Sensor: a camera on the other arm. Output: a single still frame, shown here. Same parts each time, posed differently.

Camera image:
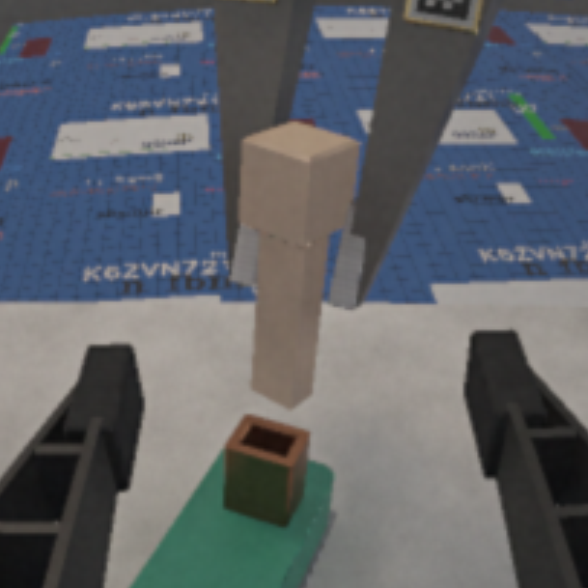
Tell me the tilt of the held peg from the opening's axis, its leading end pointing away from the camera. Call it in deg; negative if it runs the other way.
-1
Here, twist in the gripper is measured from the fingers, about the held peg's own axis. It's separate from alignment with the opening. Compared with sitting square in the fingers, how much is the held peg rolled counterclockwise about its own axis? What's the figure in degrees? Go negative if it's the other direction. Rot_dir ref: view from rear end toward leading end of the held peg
-18
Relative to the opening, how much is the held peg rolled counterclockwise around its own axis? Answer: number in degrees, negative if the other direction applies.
-18
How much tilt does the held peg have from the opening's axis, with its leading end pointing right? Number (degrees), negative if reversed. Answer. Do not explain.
-1
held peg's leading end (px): (281,392)
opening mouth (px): (268,438)
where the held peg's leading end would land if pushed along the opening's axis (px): (277,443)
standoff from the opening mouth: 18.6 mm

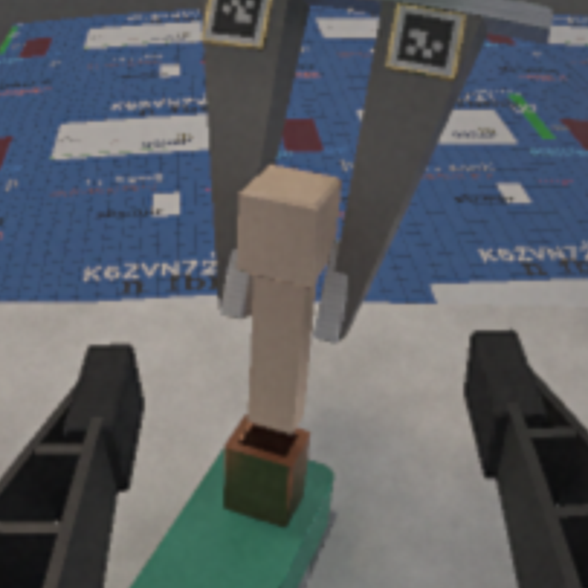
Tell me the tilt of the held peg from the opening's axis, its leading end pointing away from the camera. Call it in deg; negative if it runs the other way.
0
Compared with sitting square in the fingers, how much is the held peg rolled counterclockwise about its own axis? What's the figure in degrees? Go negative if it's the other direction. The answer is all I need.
0
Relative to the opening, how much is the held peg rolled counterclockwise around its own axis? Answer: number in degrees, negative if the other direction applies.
0
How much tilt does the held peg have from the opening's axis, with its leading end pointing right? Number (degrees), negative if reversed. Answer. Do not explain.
0
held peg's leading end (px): (276,417)
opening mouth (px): (268,438)
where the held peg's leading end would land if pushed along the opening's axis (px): (275,431)
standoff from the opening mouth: 5.4 mm

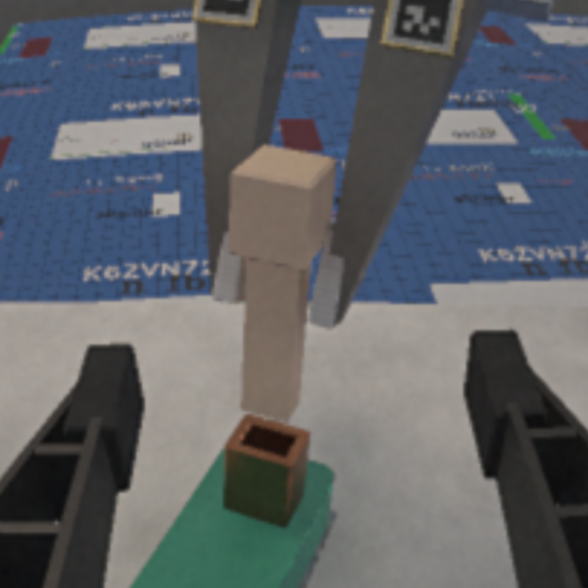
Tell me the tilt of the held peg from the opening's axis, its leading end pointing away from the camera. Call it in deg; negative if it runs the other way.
0
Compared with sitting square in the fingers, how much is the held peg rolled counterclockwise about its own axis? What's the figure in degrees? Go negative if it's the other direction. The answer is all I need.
0
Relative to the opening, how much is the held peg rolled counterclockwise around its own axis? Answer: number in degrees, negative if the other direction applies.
0
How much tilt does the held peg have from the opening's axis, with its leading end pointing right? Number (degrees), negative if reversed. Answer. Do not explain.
0
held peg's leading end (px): (270,406)
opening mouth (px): (268,438)
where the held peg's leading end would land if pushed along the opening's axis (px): (268,438)
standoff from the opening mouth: 11.9 mm

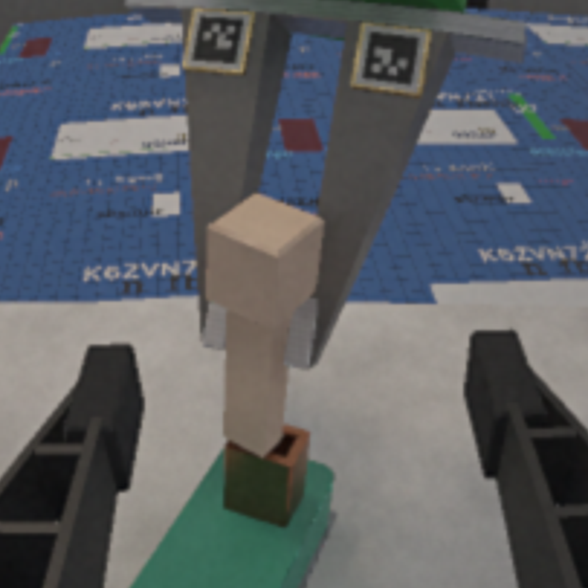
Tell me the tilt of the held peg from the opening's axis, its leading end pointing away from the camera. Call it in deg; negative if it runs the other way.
6
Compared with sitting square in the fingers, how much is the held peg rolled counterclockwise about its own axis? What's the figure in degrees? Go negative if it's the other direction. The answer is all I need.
-12
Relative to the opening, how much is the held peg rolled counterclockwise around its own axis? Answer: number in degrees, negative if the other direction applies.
-12
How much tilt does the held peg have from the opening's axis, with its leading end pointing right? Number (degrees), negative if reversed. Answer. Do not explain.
-1
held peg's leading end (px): (252,436)
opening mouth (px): (268,438)
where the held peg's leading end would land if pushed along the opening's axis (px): (252,442)
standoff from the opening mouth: 2.0 mm

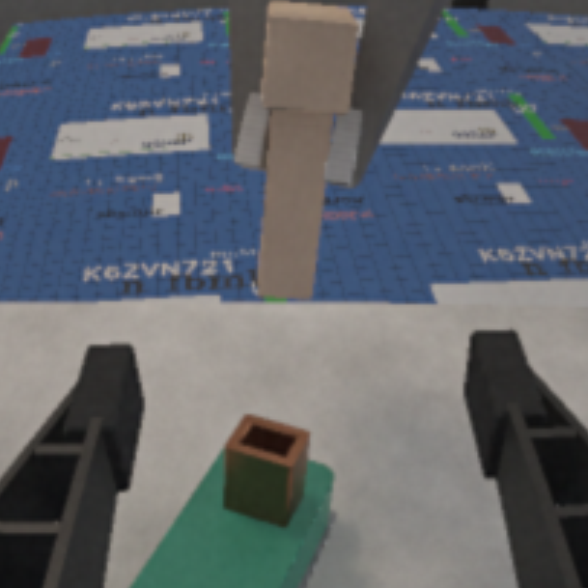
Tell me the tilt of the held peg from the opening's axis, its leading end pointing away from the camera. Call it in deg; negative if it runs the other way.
-3
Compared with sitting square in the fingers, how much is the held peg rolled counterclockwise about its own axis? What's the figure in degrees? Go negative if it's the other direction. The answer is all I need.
22
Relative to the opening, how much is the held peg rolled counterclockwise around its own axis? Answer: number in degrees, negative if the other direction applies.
22
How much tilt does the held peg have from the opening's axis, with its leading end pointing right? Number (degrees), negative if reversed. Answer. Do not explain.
-2
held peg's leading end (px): (284,289)
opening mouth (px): (268,438)
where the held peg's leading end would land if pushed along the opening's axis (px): (274,429)
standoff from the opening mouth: 47.3 mm

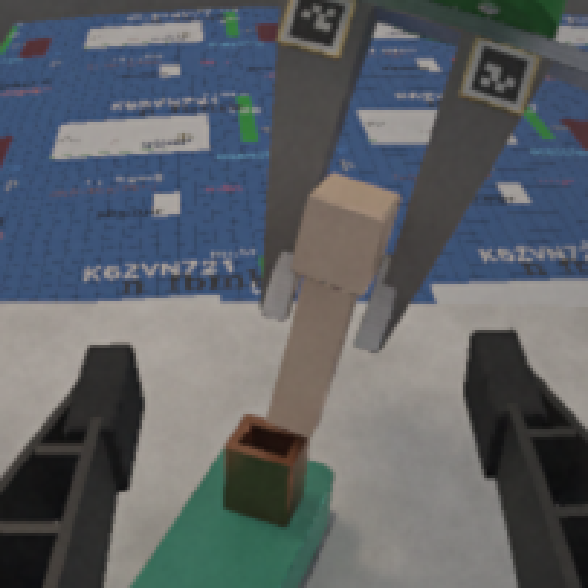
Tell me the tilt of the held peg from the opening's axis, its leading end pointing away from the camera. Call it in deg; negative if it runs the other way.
-2
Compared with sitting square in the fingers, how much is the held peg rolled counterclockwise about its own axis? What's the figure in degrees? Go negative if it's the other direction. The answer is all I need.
-3
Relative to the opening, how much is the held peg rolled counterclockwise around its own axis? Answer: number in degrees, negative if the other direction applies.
1
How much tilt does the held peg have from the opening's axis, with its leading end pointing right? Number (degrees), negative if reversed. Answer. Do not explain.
-9
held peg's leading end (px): (293,421)
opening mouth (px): (268,438)
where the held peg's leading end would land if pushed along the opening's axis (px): (292,430)
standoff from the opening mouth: 3.5 mm

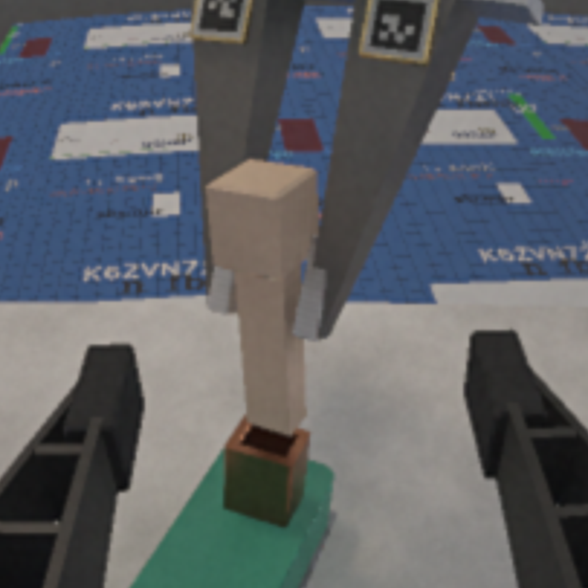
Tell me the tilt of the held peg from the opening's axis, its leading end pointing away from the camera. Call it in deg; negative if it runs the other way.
-2
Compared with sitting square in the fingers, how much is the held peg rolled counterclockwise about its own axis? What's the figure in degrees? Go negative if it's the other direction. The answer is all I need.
2
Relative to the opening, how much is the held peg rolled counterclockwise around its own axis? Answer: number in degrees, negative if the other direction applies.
-9
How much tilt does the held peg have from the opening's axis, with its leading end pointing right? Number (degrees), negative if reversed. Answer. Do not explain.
6
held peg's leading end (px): (276,419)
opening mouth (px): (268,438)
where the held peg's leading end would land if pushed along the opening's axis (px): (275,441)
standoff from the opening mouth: 8.2 mm

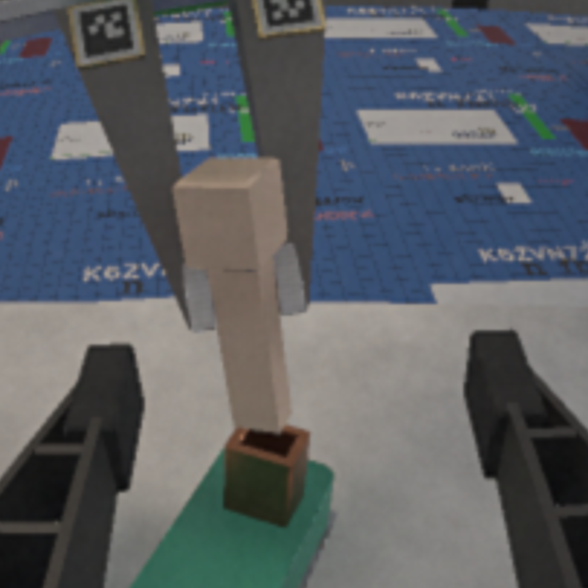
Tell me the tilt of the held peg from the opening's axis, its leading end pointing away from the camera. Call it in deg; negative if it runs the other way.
-4
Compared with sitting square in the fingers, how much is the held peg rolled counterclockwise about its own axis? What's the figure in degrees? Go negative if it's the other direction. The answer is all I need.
-31
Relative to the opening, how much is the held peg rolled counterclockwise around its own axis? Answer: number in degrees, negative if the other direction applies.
0
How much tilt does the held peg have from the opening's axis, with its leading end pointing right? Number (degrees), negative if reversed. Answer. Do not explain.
10
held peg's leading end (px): (262,419)
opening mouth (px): (268,438)
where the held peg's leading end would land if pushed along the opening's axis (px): (261,446)
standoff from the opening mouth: 9.9 mm
